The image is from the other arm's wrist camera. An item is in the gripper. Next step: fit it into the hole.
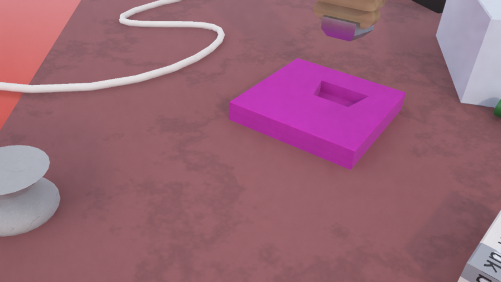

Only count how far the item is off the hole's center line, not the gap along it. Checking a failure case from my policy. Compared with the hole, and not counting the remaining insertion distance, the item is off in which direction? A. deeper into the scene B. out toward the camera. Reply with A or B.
A
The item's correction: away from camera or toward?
Toward the camera.
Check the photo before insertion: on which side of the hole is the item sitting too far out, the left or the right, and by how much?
The left, 2.7 mm
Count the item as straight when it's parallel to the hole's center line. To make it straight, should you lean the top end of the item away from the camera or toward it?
toward
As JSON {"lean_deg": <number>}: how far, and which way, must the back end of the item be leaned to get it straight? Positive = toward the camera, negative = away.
{"lean_deg": 3}
